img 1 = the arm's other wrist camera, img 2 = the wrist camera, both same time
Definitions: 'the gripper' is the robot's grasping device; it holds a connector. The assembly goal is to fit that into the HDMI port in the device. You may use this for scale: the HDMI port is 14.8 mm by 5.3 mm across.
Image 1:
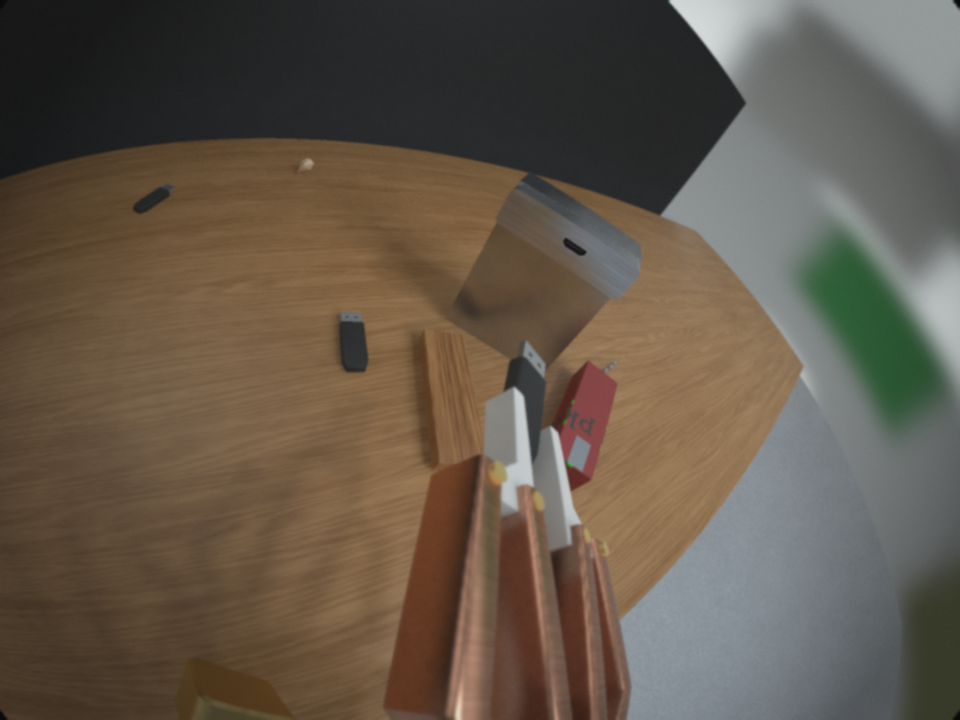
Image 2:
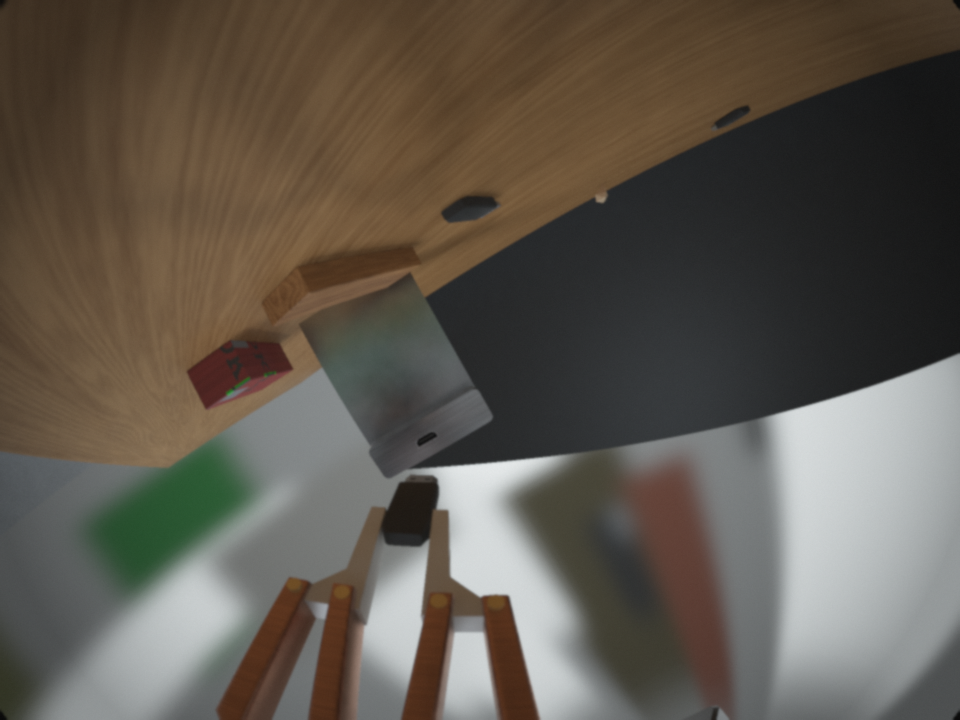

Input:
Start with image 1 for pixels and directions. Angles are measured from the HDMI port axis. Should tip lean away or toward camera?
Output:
away
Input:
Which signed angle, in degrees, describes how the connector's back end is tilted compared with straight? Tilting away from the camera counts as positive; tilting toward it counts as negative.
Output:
+5°
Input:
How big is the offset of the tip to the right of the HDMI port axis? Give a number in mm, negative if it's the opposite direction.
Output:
-2
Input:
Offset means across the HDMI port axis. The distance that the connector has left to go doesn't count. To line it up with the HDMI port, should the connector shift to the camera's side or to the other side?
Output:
the camera's side
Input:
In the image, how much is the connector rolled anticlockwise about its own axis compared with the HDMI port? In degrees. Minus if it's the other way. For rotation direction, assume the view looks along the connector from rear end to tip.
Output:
-29
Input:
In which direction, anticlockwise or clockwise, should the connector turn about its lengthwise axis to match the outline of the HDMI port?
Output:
Anticlockwise
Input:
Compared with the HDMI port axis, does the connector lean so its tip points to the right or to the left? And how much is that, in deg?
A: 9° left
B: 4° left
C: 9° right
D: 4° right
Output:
A
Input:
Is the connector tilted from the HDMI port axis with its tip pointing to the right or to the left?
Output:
Left
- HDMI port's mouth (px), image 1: (574, 247)
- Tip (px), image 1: (531, 353)
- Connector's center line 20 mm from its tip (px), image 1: (524, 395)
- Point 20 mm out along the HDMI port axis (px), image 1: (569, 262)
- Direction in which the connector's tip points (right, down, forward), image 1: [0.20, -0.72, 0.66]
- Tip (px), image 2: (422, 479)
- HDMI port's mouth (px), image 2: (426, 438)
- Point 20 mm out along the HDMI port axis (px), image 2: (427, 448)
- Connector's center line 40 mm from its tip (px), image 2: (405, 531)
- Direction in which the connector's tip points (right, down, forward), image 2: [-0.01, -0.14, 0.99]
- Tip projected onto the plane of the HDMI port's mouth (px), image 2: (418, 427)
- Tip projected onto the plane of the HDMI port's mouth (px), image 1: (566, 260)
